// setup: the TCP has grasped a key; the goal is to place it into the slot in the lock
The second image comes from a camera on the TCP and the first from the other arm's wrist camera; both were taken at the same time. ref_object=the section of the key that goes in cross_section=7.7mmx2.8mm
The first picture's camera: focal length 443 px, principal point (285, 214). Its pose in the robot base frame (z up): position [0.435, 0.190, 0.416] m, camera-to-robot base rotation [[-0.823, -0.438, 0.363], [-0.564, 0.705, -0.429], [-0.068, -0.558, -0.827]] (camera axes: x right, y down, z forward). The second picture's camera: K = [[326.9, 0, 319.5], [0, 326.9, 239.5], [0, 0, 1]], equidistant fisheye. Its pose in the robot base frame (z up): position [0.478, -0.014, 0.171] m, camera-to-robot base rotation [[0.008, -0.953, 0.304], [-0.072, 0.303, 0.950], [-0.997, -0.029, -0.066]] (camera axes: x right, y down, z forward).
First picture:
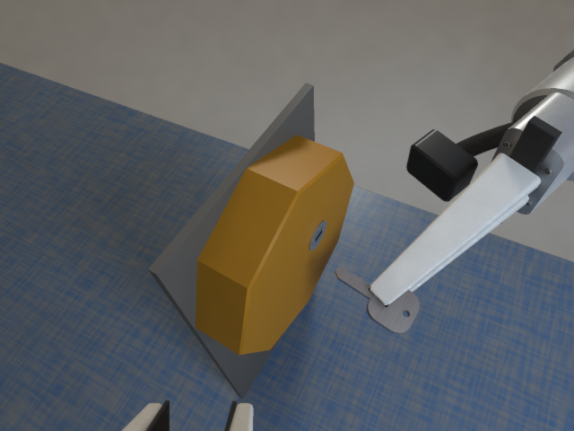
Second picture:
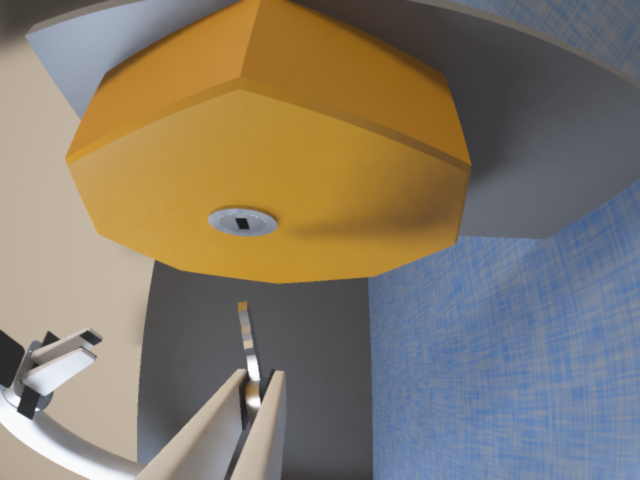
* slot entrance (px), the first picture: (318, 236)
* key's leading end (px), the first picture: (336, 269)
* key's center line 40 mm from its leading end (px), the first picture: (397, 309)
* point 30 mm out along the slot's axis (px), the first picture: (363, 257)
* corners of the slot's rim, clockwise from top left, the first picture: (321, 229), (321, 232), (315, 242), (315, 239)
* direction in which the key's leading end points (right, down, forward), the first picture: [-0.83, -0.53, 0.17]
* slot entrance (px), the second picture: (242, 223)
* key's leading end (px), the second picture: (243, 302)
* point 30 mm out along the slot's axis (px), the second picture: (234, 330)
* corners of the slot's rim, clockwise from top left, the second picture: (234, 217), (246, 218), (250, 229), (239, 229)
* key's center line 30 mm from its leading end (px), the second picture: (260, 397)
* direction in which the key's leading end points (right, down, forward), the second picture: [-0.20, -0.93, 0.30]
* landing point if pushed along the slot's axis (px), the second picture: (247, 241)
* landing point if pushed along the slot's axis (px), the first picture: (306, 254)
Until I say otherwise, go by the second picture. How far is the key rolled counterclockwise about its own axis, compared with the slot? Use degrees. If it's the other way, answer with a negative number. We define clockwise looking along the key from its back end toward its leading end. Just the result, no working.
3.6
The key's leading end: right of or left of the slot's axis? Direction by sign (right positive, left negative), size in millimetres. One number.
2
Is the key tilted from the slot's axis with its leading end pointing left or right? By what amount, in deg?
left, 12.2°
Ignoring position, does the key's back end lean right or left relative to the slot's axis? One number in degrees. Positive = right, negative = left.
12.2
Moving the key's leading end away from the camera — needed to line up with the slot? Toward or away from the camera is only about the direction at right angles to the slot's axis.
no
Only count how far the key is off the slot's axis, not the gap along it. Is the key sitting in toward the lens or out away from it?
out
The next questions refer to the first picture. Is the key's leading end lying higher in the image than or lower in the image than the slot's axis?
lower
